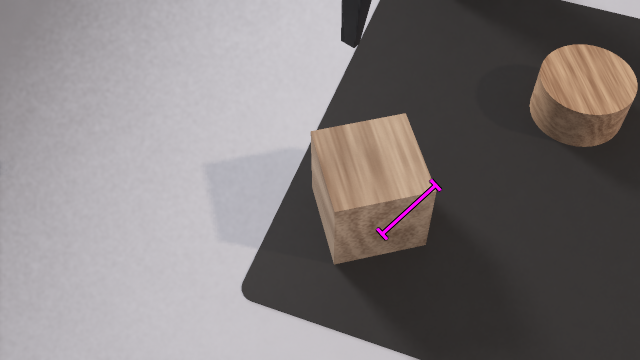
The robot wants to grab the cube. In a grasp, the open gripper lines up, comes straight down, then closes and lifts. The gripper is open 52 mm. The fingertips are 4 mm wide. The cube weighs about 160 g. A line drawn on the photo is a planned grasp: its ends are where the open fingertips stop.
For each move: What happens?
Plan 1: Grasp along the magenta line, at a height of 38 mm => It slips out as the fingers close.
